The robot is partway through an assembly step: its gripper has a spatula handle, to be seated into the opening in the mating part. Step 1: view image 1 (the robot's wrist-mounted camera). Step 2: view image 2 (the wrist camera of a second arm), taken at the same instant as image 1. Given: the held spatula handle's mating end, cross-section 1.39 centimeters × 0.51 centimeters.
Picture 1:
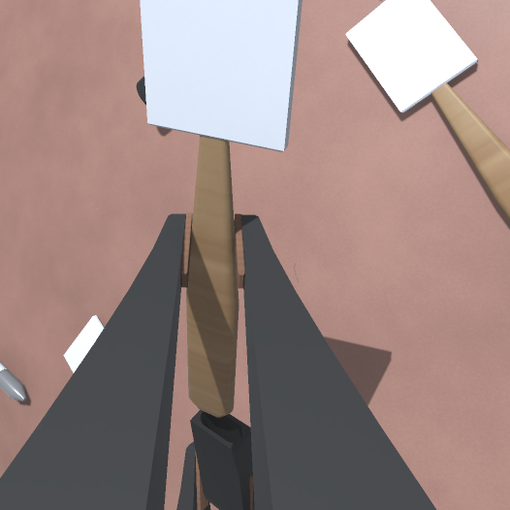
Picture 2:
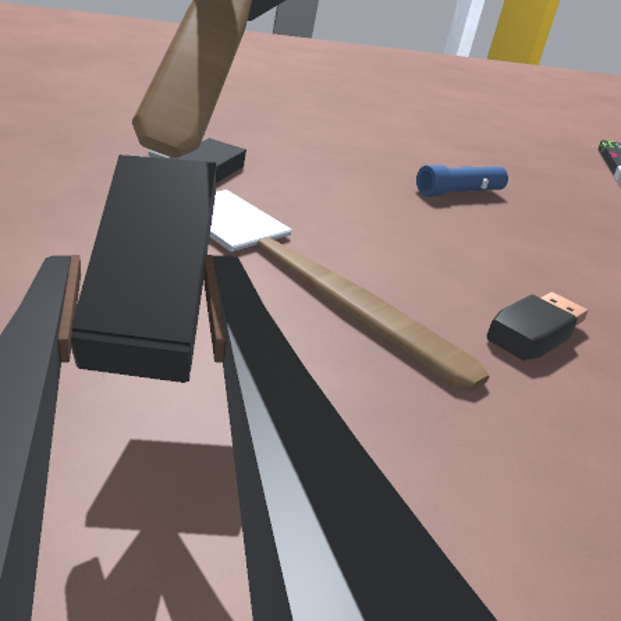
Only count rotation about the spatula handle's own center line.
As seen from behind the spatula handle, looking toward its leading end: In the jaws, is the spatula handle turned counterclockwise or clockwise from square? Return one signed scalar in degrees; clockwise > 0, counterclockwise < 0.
24.5
